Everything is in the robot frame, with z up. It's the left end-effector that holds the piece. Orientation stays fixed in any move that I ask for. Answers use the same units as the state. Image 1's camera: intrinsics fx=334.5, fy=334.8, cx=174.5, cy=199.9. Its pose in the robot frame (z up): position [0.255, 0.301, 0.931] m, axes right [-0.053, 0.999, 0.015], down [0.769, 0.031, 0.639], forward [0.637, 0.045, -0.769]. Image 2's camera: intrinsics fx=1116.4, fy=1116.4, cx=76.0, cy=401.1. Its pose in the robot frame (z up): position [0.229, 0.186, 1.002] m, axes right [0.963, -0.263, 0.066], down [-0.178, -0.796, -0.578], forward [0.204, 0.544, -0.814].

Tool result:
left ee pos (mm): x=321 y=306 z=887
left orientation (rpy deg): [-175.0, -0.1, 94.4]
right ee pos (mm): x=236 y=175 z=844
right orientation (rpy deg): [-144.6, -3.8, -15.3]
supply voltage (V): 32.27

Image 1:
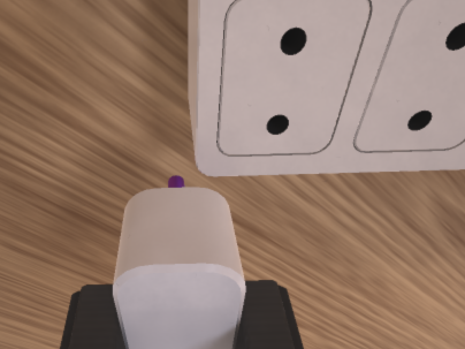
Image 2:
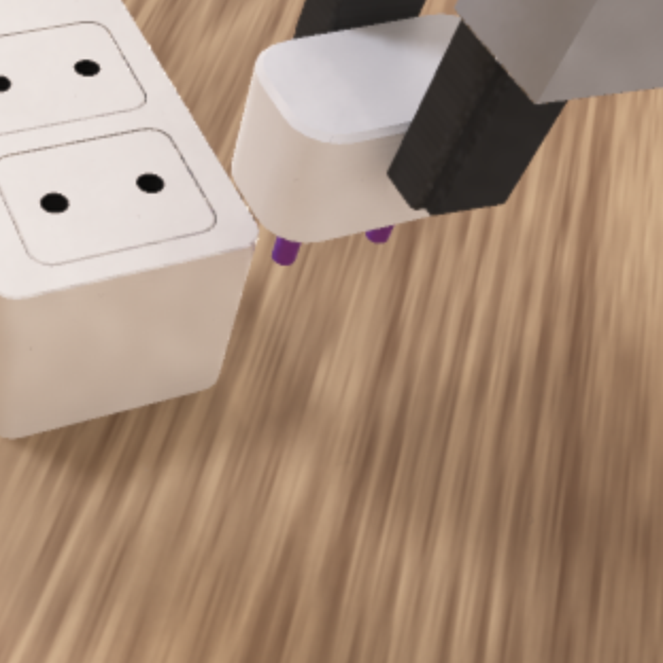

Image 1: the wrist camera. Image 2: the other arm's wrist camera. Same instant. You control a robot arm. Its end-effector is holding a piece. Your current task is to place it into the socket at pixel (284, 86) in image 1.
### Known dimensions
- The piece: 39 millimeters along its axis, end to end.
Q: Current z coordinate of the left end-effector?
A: 887

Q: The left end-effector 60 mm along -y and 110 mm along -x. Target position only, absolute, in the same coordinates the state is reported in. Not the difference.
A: x=211 y=246 z=887

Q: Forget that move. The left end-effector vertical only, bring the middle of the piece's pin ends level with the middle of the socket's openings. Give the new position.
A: x=321 y=306 z=886
